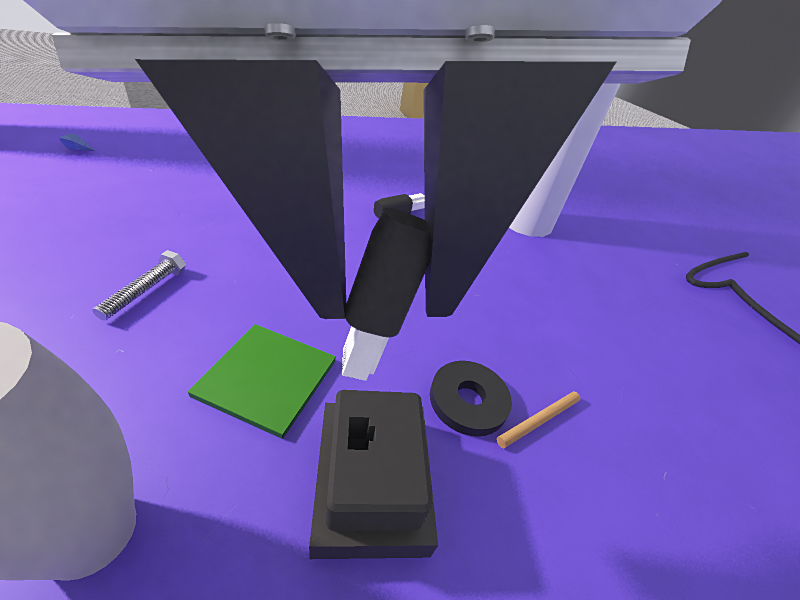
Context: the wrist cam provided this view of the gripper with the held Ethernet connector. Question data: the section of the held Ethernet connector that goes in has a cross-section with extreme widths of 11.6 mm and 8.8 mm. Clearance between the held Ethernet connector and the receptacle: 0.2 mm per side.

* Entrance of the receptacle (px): (358, 432)
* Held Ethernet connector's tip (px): (353, 365)
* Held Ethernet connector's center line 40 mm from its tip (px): (405, 233)
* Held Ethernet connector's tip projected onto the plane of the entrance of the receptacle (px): (346, 432)
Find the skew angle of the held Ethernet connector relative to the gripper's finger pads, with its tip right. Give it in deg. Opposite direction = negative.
-21
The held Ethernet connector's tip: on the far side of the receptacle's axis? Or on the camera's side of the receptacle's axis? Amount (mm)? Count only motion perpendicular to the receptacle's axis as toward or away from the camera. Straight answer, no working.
0 mm
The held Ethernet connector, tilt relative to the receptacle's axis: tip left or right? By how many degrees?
Left, 12 deg
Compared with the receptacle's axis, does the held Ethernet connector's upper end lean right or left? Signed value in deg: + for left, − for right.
-12
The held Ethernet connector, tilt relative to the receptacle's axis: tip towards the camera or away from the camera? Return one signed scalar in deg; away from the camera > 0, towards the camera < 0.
-15
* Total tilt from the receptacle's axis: 19 deg
